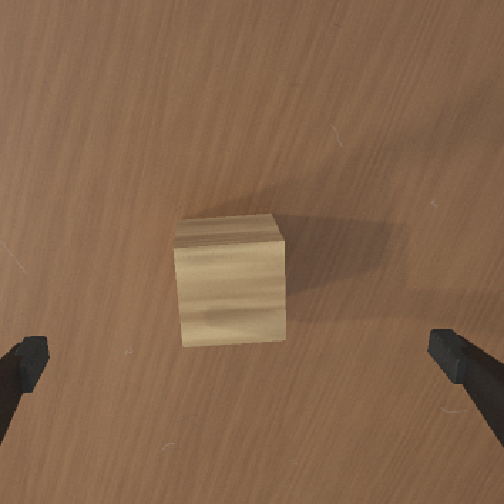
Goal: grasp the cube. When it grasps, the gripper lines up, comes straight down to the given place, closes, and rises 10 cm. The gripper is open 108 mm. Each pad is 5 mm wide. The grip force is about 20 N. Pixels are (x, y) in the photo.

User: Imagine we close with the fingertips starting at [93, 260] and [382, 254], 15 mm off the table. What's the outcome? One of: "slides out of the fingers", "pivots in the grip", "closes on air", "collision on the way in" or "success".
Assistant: success
